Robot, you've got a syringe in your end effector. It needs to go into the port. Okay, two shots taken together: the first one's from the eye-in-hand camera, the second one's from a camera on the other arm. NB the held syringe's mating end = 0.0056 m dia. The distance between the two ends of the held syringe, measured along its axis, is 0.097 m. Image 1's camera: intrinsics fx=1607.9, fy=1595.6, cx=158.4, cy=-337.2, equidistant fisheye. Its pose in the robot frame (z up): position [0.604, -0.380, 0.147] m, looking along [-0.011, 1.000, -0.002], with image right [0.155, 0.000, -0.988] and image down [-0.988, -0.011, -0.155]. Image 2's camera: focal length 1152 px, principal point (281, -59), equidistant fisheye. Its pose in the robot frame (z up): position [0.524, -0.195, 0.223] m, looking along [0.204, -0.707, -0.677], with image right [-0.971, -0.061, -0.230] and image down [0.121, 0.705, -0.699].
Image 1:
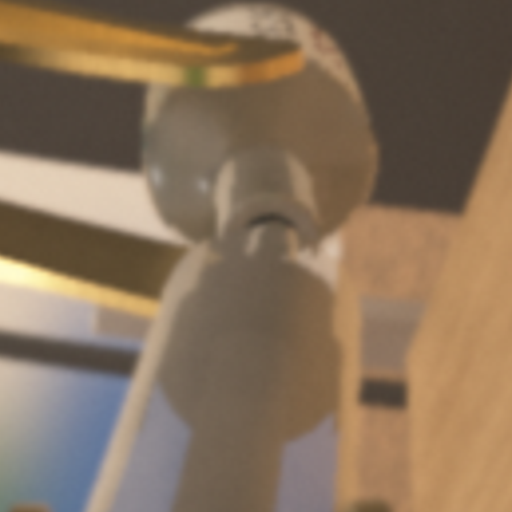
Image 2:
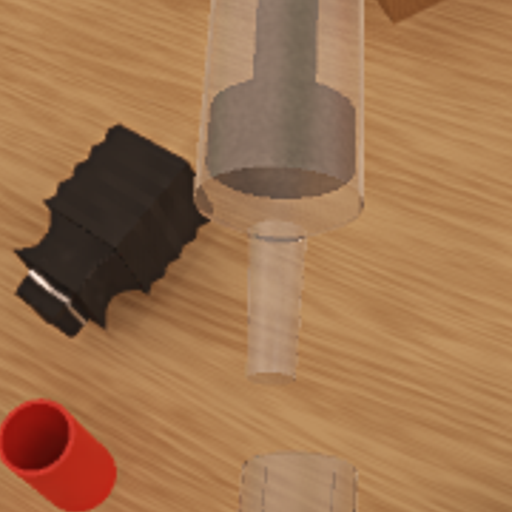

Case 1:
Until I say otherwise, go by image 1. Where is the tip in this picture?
(273, 243)
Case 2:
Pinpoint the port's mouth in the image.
(270, 241)
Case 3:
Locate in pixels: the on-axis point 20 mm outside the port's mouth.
(281, 321)
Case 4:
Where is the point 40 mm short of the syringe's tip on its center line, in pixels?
(238, 437)
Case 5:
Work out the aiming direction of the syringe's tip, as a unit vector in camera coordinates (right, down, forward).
[0.13, 0.00, 0.99]
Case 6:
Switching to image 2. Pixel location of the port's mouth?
(299, 467)
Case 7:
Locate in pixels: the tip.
(270, 379)
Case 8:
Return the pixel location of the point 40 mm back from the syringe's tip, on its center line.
(287, 15)
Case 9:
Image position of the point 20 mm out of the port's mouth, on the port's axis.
(310, 270)
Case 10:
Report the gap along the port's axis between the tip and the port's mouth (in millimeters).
8.5 mm
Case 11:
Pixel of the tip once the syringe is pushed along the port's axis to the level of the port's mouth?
(265, 466)
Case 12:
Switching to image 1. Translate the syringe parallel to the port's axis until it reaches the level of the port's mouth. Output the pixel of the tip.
(269, 213)
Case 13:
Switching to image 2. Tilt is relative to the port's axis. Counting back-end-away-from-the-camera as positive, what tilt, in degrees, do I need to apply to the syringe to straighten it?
6 degrees
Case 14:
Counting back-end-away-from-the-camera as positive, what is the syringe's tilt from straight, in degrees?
-6 degrees
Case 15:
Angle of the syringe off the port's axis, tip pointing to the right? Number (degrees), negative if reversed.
1
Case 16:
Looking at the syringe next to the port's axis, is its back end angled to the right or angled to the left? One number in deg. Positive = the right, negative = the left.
-1
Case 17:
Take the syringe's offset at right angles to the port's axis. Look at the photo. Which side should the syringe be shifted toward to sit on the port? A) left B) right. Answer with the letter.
B
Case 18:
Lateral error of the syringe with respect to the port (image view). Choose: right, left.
Left
